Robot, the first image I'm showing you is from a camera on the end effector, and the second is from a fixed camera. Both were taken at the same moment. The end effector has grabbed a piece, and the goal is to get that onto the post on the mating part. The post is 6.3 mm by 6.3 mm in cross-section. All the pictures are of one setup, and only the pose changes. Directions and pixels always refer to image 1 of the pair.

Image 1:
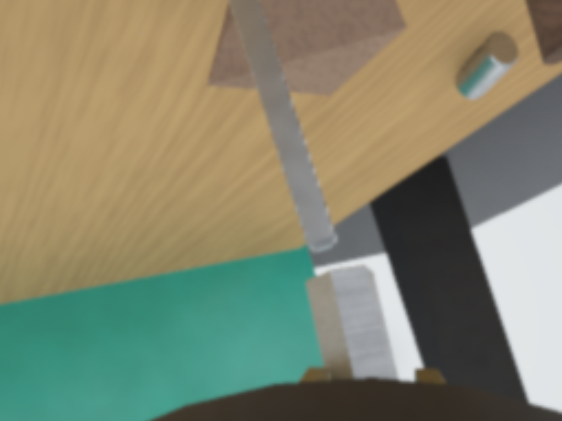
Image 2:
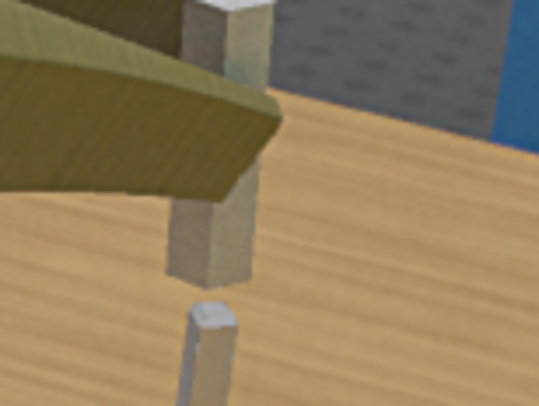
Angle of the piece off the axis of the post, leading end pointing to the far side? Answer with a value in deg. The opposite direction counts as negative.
5
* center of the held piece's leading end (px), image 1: (339, 275)
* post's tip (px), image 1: (324, 248)
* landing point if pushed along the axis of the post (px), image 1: (330, 245)
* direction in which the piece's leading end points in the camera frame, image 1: [-0.22, -0.97, 0.13]

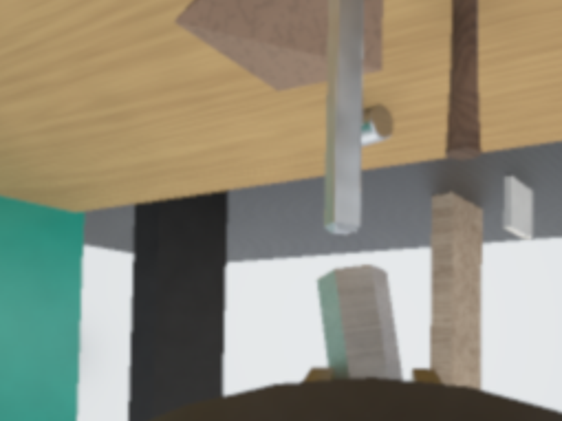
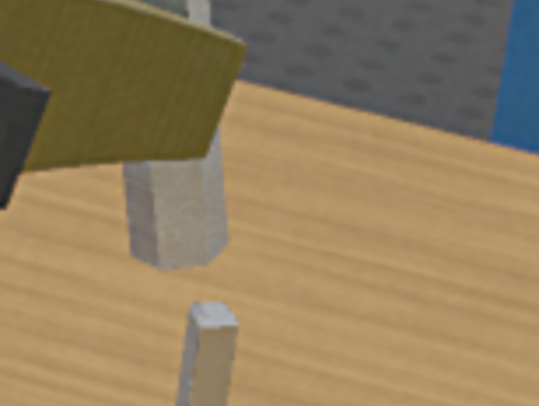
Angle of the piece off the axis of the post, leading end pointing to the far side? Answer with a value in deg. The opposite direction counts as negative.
8
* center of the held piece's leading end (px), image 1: (351, 274)
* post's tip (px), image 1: (341, 232)
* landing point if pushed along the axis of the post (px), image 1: (352, 226)
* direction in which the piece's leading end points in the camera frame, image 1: [-0.14, -0.97, 0.18]

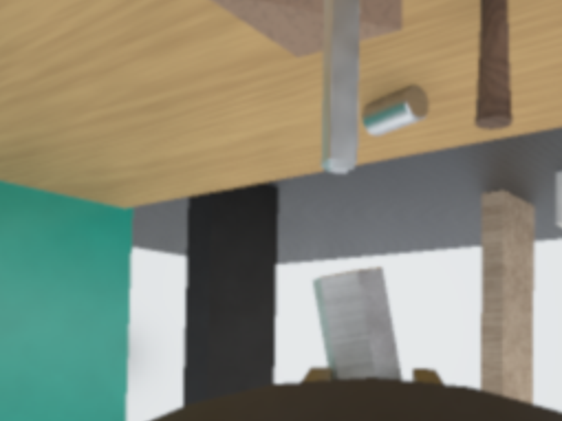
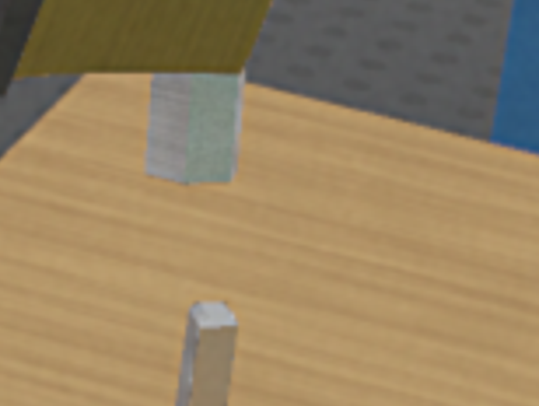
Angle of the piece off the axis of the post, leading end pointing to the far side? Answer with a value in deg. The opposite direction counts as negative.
-4
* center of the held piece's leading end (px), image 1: (346, 273)
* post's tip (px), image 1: (338, 170)
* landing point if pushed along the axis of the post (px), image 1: (348, 162)
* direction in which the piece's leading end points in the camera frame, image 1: [-0.17, -0.98, -0.03]

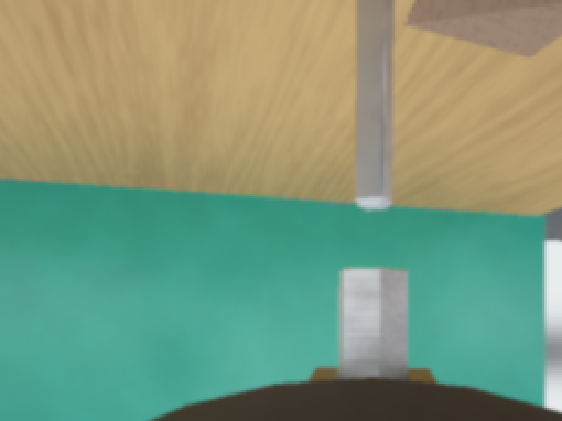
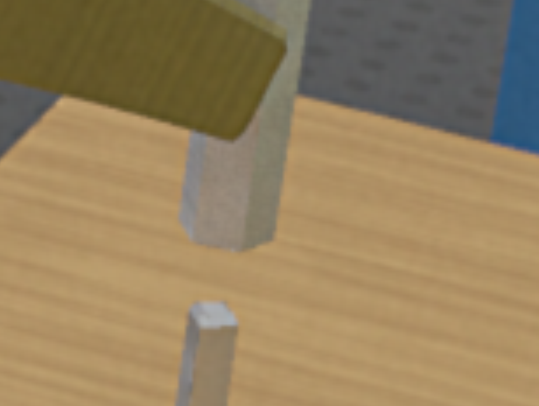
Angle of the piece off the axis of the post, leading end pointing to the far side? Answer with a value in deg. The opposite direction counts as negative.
0
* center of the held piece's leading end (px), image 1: (372, 271)
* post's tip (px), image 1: (373, 207)
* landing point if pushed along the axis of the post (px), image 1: (373, 207)
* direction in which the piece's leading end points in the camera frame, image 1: [0.01, -1.00, 0.03]

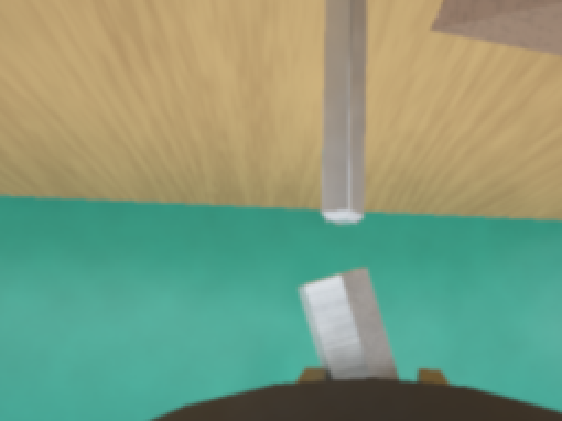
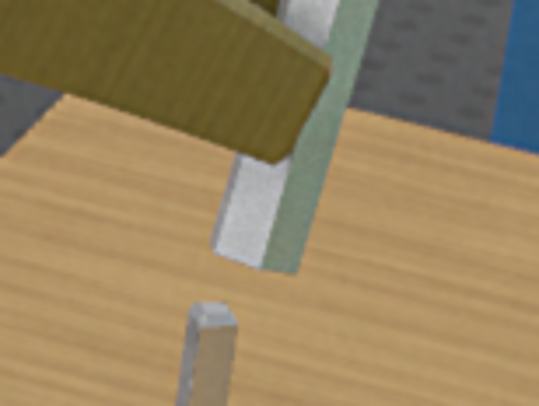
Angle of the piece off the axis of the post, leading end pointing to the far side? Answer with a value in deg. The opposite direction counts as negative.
-6
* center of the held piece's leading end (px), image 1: (331, 277)
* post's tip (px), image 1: (342, 221)
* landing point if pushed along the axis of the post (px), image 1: (332, 226)
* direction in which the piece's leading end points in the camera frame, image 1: [-0.28, -0.96, -0.07]
